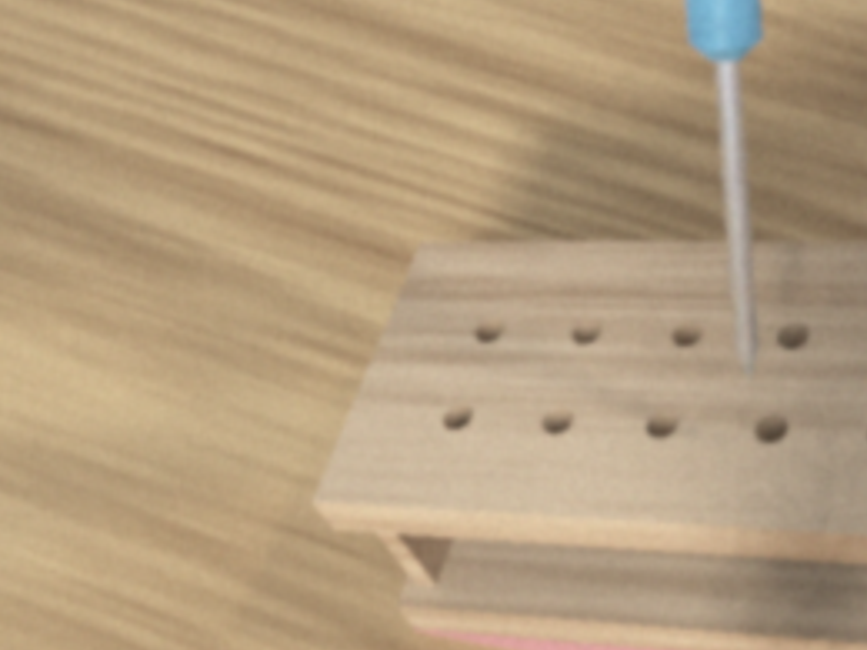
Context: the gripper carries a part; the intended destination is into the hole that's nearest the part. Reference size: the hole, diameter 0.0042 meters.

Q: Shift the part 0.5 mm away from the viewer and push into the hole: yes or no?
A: No. That move goes the wrong way. Tilt the part's rear end 16 deg to the left and 22 deg toward the viewer, pivoting on its tip. Move the part 0.5 mm toward the viewer. Then push it straight in.
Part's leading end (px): (748, 380)
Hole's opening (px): (771, 429)
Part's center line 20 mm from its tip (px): (738, 223)
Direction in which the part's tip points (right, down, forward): [0.07, 0.90, 0.44]
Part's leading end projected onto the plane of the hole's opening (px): (767, 426)
